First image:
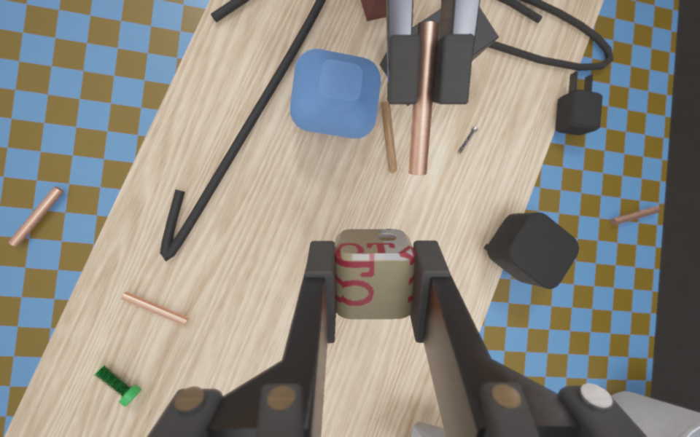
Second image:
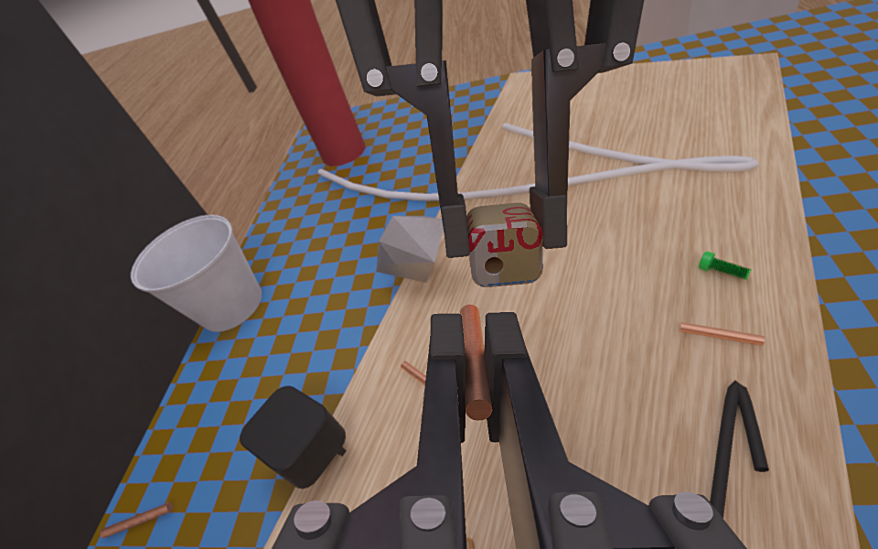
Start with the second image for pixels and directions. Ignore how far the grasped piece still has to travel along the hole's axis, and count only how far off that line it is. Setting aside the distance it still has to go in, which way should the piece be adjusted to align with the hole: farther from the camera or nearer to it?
Nearer
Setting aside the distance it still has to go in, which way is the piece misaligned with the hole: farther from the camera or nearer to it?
Farther
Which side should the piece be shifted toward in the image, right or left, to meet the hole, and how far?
Right, 10 mm
